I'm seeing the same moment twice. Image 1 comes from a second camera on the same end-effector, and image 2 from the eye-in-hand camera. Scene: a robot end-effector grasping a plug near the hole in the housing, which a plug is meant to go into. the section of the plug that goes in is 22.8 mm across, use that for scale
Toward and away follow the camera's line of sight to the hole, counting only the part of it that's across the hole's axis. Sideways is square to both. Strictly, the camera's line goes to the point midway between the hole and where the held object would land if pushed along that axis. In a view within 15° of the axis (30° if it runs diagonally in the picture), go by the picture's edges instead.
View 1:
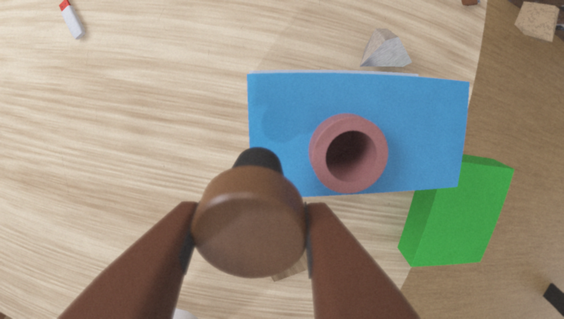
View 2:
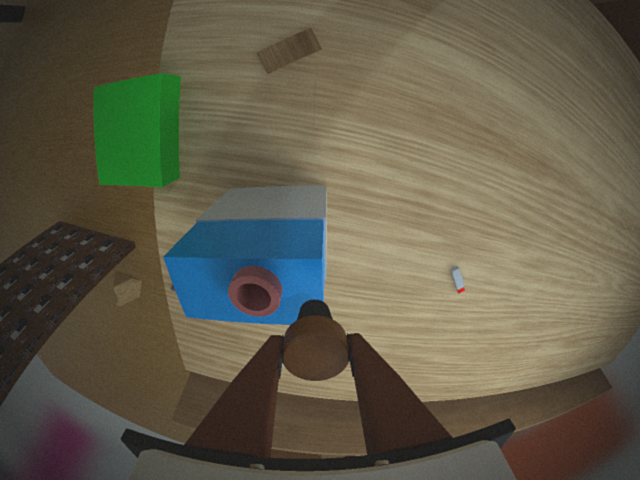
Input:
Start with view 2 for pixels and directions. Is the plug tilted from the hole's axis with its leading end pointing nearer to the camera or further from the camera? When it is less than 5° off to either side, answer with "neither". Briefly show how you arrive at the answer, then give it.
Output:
If it were straight, the plug would be seen about 43° from end-on
It's seen about 33° from end-on
Its back end leans 43 - 33 = 10° nearer to the camera, so its leading end points further from the camera
So: further
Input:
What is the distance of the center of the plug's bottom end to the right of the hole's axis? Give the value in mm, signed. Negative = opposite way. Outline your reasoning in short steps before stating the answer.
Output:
Leading end at (314, 312), hole at (253, 297)
Gap along the axis ≈ 11.7 mm
Pushed straight in, it lands at (315, 299)
Its miss has a component of 61.4 px to the right
Scale that way ≈ 1.57 px/mm
Offset = 61.4 / 1.57 = 39.1 mm
So: 39.1
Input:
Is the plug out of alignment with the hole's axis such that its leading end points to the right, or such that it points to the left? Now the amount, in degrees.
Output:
left, 1°
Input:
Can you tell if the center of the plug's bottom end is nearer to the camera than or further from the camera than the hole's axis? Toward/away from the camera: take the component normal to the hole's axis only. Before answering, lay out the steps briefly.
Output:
View 2: leading end at (314, 312), hole at (253, 297)
View 1: leading end at (258, 167), hole at (351, 156)
Let g be the gap along the axis, d the offset away from view 2's camera, and s the offset to the right in view 2
s ≈ 39.2 mm
In view 2 it looks -4.0 mm out along the axis: 0.68 g + 0.72 d - 0.12 s = -4.0
In view 1 it looks -22.0 mm out along the axis: 0.4 g - 0.45 d - 0.8 s = -22.0
Solving: g = 11.9 mm, d = -10.2 mm
So: nearer
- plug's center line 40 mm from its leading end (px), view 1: (248, 238)
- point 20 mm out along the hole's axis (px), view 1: (366, 171)
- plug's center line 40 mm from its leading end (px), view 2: (315, 357)
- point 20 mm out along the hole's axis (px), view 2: (245, 319)
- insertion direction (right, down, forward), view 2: [0.03, -0.46, 0.89]
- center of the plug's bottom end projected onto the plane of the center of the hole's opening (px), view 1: (258, 159)
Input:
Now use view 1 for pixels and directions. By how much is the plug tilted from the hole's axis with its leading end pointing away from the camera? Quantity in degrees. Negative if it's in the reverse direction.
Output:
-8
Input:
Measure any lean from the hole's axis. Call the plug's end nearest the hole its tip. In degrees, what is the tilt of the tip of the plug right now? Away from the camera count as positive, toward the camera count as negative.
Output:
-8°
